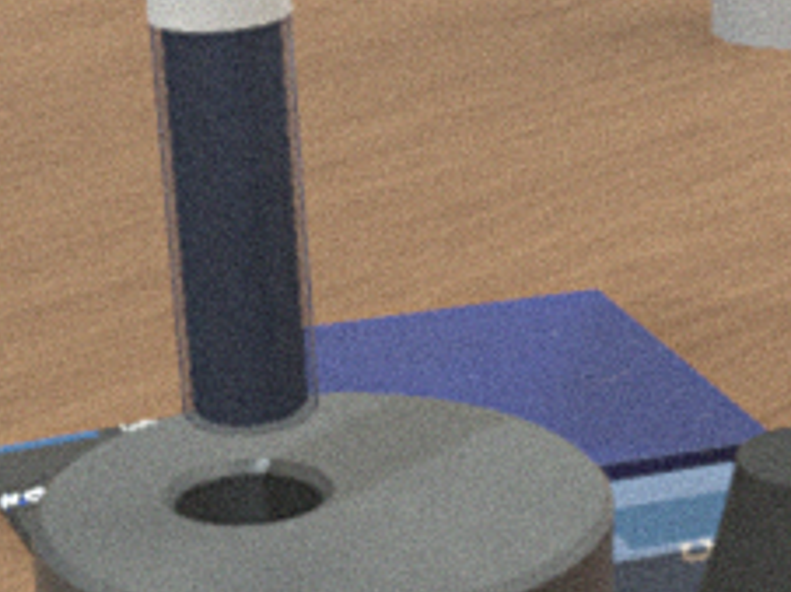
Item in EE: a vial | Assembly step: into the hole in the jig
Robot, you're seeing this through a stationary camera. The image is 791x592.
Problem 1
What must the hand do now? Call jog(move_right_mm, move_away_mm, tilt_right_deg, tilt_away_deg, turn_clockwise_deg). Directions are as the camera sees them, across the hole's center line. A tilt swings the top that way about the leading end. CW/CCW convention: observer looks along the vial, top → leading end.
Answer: jog(-0.8, 3.7, 2, -1, 0)

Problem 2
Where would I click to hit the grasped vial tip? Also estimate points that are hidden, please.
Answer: (251, 413)

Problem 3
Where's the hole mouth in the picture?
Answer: (248, 491)

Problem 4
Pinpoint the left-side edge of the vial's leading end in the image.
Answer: (190, 418)

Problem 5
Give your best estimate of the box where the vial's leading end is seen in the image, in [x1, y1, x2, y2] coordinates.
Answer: [190, 391, 312, 436]

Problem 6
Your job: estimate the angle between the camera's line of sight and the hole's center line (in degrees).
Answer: 67.2

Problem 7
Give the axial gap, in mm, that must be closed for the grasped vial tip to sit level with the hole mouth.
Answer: 12.0 mm

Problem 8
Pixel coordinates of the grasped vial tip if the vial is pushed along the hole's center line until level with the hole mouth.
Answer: (255, 502)

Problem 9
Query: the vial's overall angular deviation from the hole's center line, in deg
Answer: 2.0
